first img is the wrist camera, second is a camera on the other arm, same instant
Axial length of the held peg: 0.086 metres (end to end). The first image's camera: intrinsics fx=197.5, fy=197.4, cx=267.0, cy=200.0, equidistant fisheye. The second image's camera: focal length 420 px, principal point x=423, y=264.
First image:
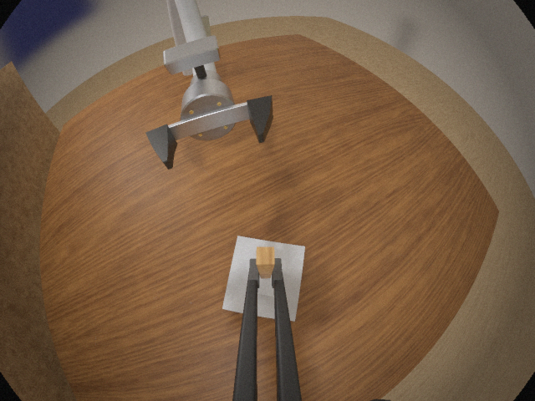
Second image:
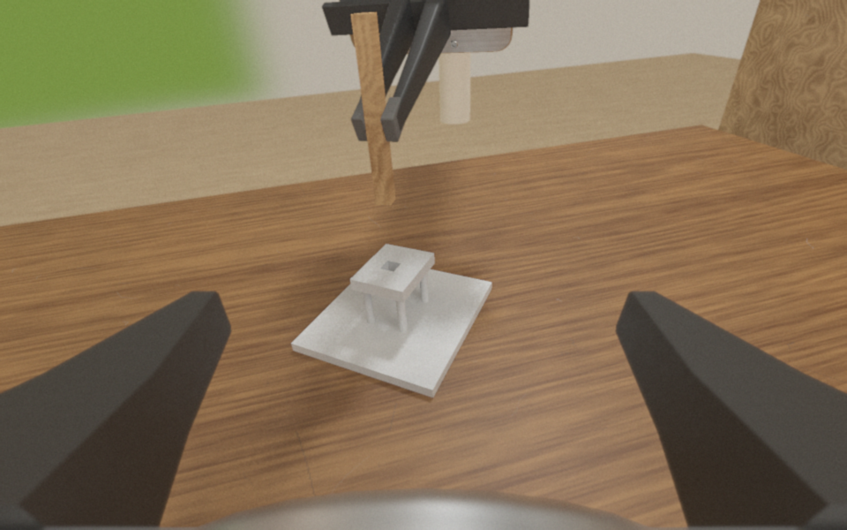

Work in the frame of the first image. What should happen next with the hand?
Roll the held peg 10° clockwise, as seen from its rear end. Move the held peg 0.9 mm right and 2.0 mm up in the image. Then guide it straight in.
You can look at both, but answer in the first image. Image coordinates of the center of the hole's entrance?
x=266, y=275
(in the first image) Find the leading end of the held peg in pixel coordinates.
x=265, y=273
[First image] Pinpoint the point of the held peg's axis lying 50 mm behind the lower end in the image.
x=265, y=266
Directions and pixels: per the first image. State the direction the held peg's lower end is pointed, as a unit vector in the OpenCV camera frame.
[-0.01, 0.45, 0.89]
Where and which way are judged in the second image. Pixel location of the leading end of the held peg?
x=385, y=201
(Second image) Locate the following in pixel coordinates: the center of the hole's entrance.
x=390, y=266
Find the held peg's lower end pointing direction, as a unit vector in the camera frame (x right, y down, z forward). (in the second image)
[0.06, 0.84, 0.55]
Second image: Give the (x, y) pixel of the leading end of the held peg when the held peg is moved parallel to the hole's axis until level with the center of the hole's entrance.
x=393, y=264
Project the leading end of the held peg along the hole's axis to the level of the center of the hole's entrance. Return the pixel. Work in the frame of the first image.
x=265, y=277
